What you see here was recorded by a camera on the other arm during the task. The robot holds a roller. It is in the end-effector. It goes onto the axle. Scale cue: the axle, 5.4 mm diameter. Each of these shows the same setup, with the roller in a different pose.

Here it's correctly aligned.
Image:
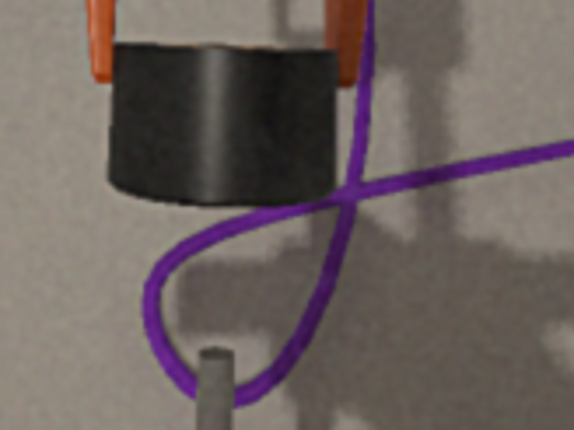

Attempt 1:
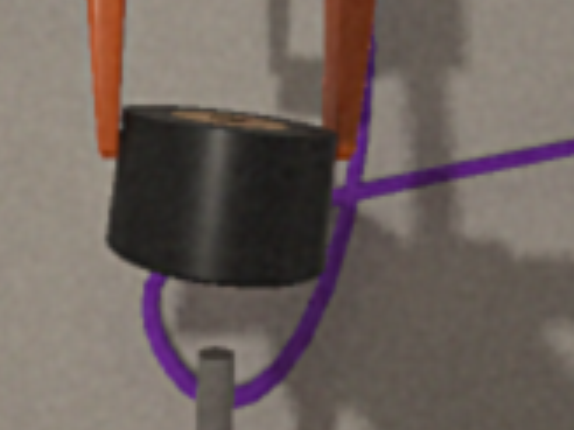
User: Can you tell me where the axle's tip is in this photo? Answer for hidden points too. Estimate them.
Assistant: (216, 353)
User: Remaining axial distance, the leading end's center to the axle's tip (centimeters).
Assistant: 1.20 cm

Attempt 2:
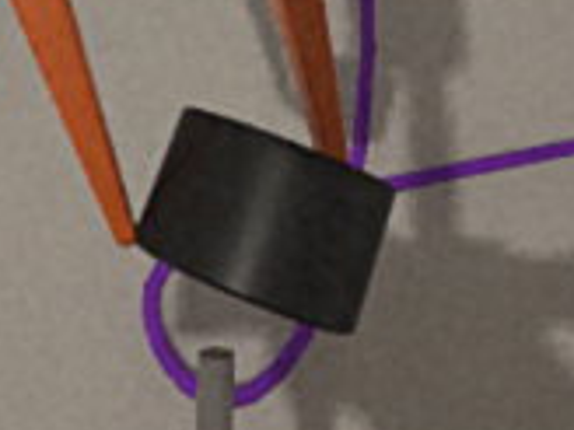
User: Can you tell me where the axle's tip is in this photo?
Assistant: (216, 353)
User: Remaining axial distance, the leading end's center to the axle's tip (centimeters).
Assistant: 0.99 cm

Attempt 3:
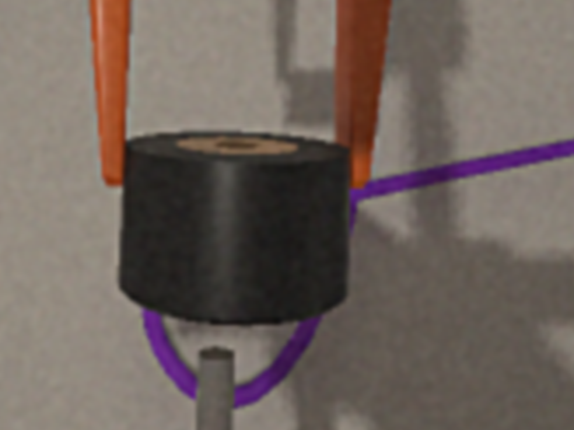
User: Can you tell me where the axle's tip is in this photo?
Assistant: (216, 353)
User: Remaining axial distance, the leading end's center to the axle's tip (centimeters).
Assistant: 0.87 cm

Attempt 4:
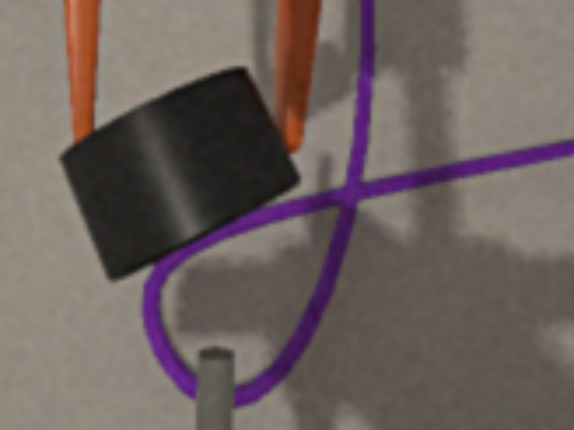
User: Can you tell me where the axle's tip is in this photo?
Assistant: (216, 353)
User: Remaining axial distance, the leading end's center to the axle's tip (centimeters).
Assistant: 1.45 cm

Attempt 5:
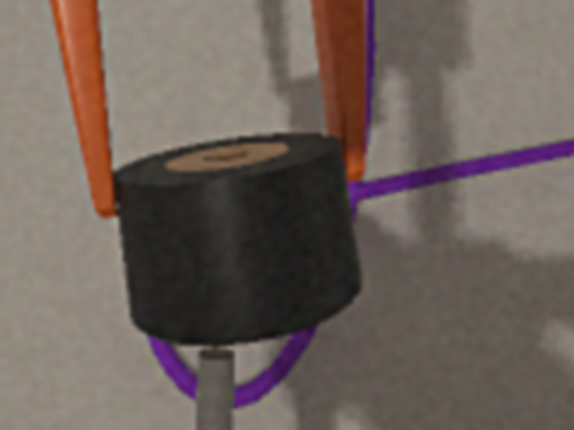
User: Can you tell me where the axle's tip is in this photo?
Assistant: (216, 353)
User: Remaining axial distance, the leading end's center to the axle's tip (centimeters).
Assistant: 0.76 cm

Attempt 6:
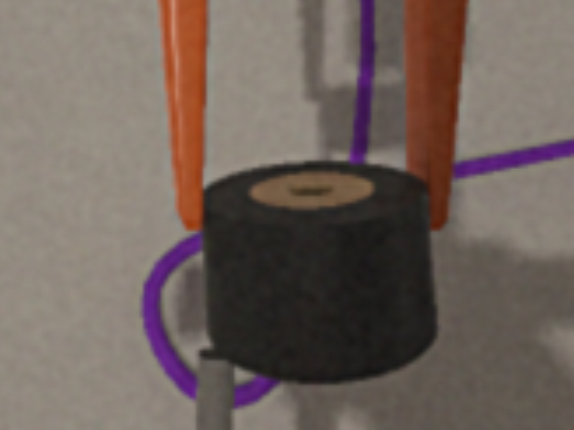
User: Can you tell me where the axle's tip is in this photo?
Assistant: (216, 353)
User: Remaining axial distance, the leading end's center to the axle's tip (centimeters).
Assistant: 0.27 cm

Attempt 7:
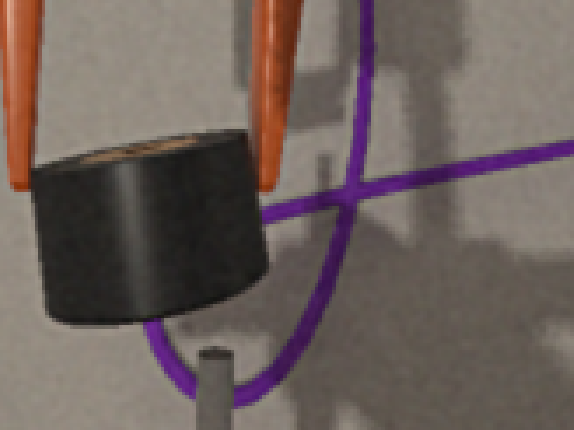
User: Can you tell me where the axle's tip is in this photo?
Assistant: (216, 353)
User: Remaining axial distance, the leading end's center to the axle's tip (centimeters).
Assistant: 0.74 cm
